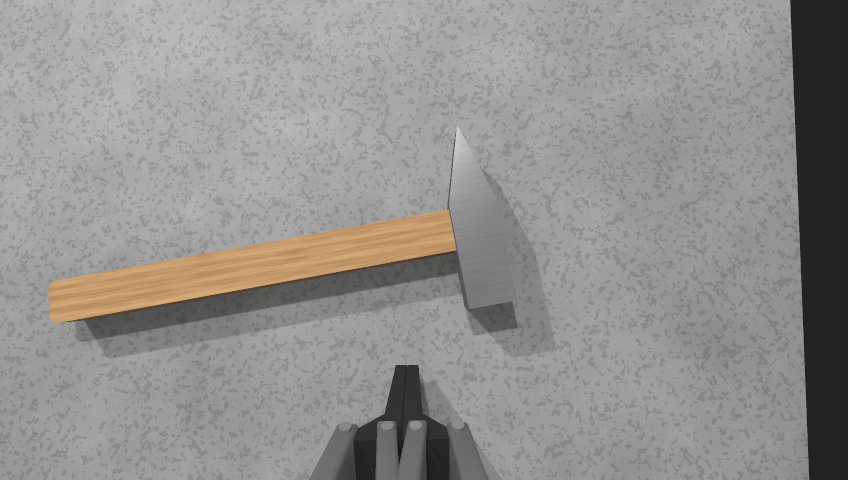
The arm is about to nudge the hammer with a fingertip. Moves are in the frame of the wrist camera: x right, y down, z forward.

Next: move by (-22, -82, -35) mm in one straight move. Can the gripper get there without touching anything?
Yes

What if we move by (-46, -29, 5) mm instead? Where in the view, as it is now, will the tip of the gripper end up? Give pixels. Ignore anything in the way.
(314, 319)

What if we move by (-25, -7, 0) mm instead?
(354, 368)

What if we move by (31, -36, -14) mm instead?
(478, 311)
